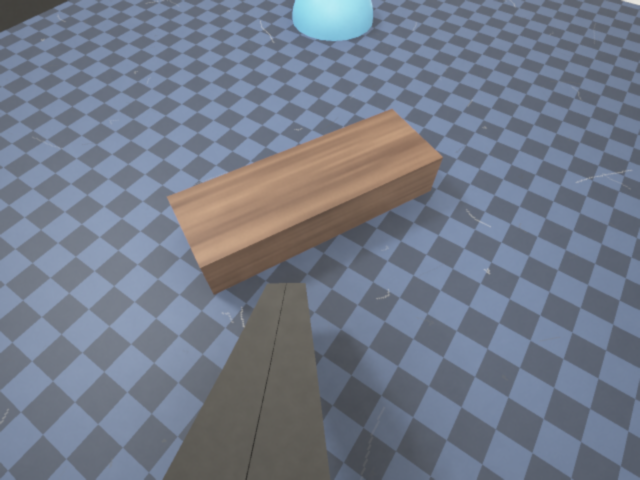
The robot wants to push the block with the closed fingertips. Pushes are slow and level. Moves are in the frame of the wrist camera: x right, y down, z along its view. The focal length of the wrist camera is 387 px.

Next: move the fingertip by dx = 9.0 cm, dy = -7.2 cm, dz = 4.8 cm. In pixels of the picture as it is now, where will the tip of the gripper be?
[477, 138]

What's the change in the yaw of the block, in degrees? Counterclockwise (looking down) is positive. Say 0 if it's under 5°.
0
